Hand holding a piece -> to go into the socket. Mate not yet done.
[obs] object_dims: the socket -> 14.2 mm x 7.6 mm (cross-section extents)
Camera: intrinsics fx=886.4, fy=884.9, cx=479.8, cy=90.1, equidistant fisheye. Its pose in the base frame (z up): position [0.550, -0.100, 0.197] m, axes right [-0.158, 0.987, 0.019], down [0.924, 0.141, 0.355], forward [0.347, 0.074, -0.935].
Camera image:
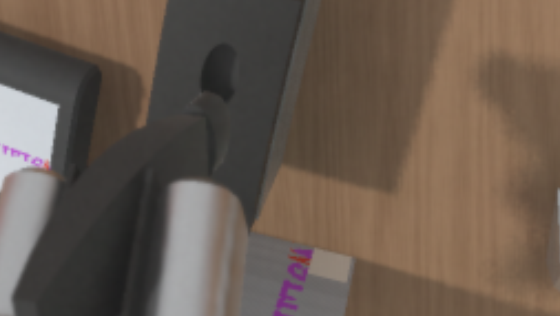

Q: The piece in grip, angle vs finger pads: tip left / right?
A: right
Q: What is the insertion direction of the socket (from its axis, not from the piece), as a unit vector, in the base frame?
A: [0.00, 0.00, -1.00]
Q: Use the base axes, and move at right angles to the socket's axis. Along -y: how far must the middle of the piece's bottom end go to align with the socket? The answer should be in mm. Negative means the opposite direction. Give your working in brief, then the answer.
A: Move right ≈ -5.7 mm, along [-0.16, 0.99, 0.00]
Move down in the image ≈ 0.4 mm, along [0.99, 0.16, 0.00]
y: -5.7 × 0.99 + 0.4 × 0.16 = -5.6 mm
Answer: 5.6
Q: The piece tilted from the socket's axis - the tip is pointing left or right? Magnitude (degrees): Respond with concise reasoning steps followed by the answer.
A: Tip at (215, 123)
50 mm back along its center line: (78, 274)
If it were straight, that would be at (115, 284)
The difference has a component of 35.9 px left
At about 7.39 px/mm, that's 35.9 / 7.39 = 4.9 mm
Its back end leans asin(4.9 / 50) = 6° that way, so its tip points right
Answer: right, 6°
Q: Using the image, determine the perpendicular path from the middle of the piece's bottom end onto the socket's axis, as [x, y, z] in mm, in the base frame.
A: [1.3, -5.5, 0.0]
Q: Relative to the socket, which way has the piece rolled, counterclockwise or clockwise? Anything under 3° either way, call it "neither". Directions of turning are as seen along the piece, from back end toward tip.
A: counterclockwise
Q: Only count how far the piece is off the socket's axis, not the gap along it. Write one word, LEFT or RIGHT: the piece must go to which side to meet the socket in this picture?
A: LEFT
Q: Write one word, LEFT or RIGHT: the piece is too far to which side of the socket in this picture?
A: RIGHT
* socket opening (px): (219, 76)
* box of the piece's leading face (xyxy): [200, 94, 230, 151]
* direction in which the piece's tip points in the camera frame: [0.08, -0.33, 0.94]
